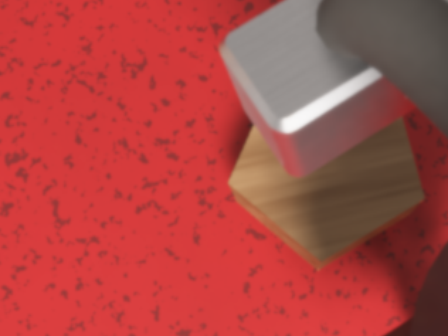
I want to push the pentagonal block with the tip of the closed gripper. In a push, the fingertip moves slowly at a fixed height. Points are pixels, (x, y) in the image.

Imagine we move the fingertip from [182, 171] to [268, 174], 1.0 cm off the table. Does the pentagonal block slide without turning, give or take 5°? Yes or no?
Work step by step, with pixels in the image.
In the image, it goes mostly right.
The center of mass is at [326, 171]. Projected to the push's height, it's at [325, 176].
The push's line passes through the center of mass.
Pushing right, through the center of mass, slides it with almost no turn.
Answer: Yes
